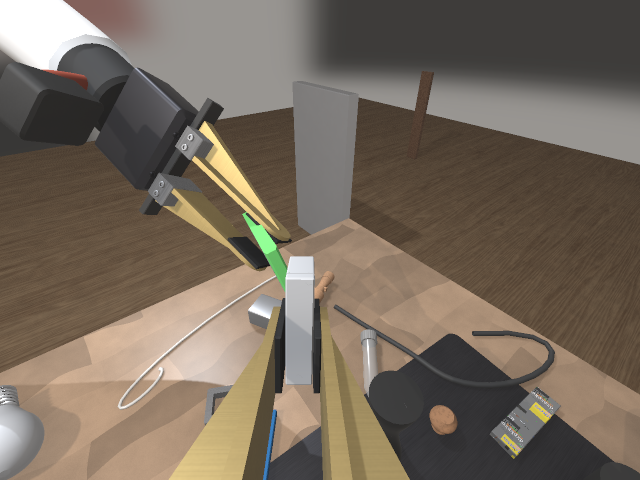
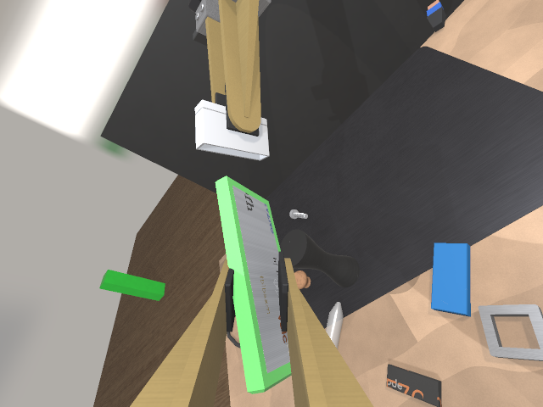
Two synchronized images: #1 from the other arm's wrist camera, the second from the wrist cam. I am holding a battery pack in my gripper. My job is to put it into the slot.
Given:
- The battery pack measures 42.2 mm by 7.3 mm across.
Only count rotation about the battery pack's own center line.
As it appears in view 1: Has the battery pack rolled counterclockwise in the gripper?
No
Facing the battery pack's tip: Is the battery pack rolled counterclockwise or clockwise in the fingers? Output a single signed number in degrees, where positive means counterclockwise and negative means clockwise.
-31
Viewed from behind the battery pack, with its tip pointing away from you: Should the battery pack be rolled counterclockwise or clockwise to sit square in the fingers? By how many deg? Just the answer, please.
Clockwise, 31 degrees
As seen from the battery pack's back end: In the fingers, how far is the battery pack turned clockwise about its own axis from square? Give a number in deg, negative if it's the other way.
-31
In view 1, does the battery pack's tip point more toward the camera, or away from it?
Toward
